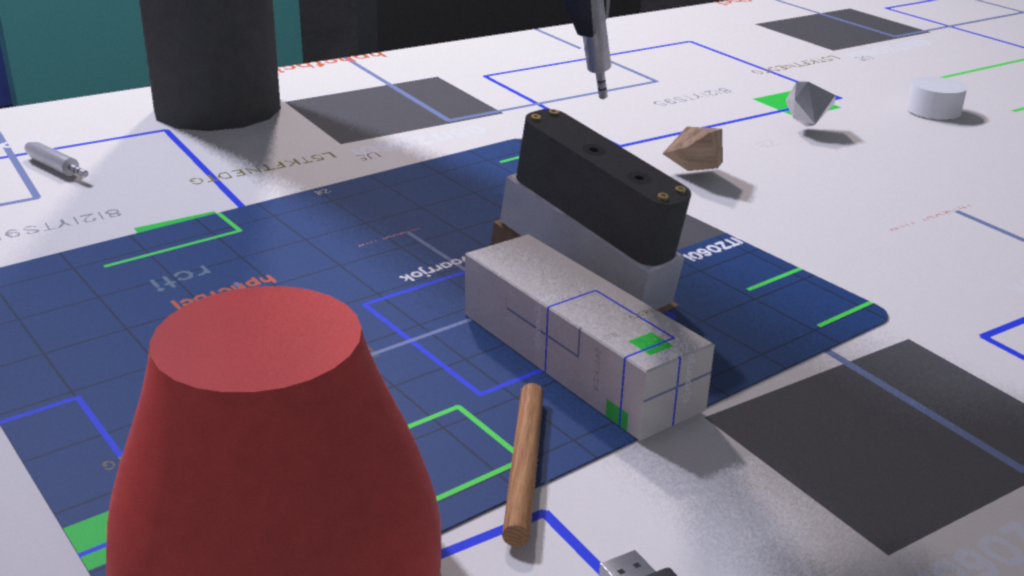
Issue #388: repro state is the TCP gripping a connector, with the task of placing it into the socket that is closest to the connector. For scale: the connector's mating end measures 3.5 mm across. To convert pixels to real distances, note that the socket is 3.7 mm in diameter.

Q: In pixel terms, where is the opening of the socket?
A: (593, 149)
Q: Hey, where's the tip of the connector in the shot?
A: (603, 97)
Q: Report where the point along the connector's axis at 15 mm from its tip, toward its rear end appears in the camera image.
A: (598, 64)
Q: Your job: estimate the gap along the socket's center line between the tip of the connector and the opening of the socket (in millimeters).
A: 23
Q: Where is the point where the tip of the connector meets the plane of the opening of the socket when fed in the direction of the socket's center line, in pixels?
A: (592, 151)
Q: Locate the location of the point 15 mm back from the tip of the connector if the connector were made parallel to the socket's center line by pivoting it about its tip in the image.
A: (610, 61)
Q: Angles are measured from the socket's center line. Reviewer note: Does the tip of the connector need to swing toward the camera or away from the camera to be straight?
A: The tip needs to swing 10° toward the camera.
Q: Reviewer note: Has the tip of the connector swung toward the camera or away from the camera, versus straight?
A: The tip has swung 10° away from the camera.
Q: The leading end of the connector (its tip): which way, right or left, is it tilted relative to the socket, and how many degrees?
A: Right, 16°
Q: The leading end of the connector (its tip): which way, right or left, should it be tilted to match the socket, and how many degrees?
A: Left, 16°
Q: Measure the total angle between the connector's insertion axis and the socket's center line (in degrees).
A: 19
